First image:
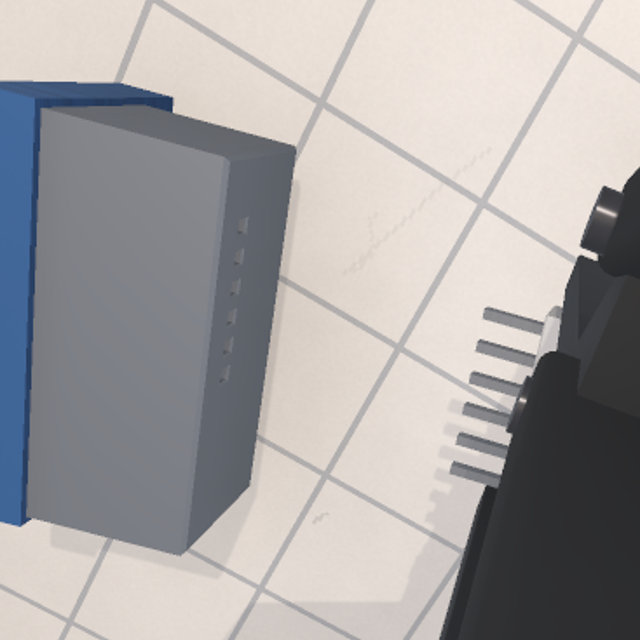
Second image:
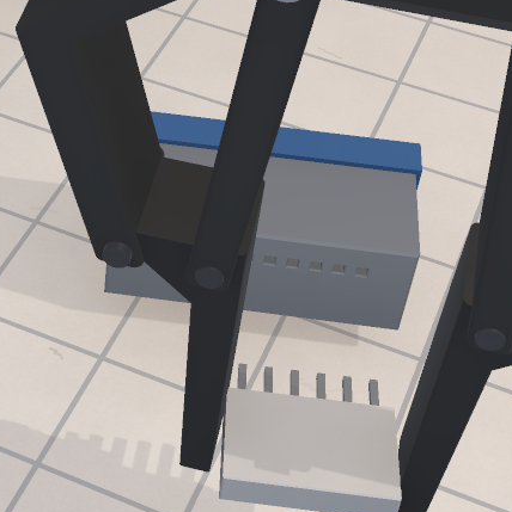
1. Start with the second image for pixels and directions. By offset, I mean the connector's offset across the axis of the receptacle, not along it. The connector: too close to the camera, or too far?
Too close
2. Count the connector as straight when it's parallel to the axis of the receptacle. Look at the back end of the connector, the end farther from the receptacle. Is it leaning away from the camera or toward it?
Toward it
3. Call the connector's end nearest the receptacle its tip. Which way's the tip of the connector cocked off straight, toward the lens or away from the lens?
Away
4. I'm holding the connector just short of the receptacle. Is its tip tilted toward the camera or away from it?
Away from the camera.
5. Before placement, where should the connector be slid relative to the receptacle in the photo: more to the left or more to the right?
It should be slid more to the left.
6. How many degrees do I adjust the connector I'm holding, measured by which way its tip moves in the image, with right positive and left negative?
2°
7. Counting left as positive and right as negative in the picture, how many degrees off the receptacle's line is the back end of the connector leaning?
-2°
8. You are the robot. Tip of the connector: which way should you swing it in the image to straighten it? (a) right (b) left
a
